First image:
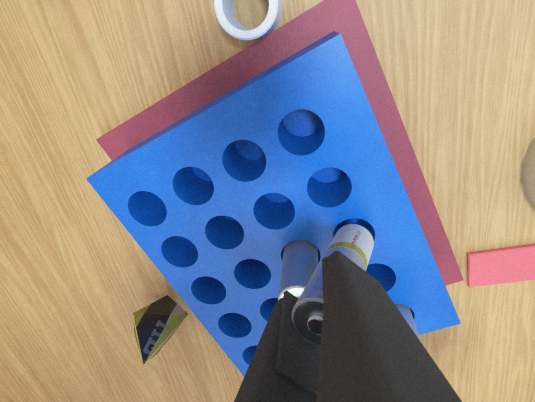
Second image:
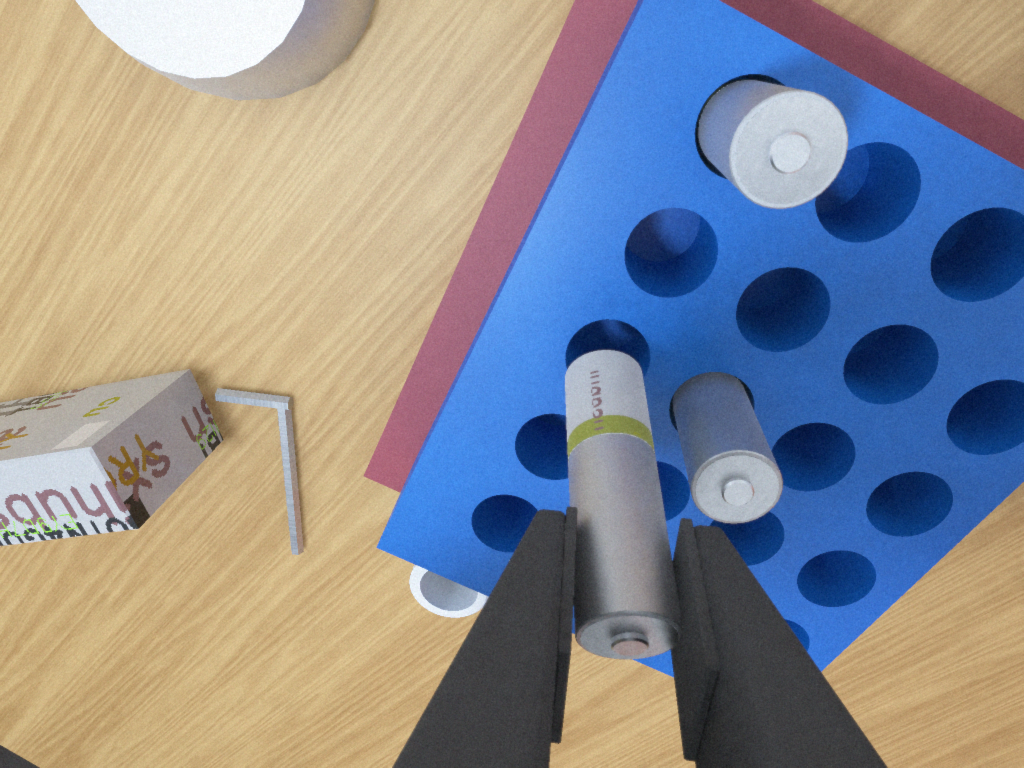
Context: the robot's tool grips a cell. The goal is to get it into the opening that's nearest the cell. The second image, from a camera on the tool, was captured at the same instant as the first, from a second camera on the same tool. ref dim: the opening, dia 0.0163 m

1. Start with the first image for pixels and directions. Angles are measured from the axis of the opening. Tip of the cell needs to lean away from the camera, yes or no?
No

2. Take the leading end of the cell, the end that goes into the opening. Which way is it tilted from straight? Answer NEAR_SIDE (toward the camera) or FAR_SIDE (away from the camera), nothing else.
FAR_SIDE

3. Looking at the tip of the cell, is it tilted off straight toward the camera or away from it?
Away

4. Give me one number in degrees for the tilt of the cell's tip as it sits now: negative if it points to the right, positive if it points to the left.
-15°

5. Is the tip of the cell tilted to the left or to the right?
The tip is tilted to the right.

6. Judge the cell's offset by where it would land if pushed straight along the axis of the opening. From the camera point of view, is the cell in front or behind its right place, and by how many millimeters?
In front, 1.5 mm

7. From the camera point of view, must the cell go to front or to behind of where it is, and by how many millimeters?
To behind, 1.5 mm
